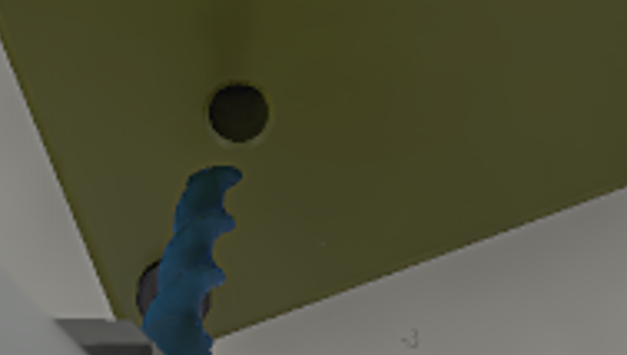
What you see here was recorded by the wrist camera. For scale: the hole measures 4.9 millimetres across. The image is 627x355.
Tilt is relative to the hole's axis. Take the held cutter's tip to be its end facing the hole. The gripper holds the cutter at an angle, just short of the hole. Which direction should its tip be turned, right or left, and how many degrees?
Left, 5.5 degrees
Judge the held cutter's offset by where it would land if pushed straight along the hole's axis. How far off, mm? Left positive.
2.6 mm
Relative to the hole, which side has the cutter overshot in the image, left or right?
Left
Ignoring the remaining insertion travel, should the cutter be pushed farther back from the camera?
No.
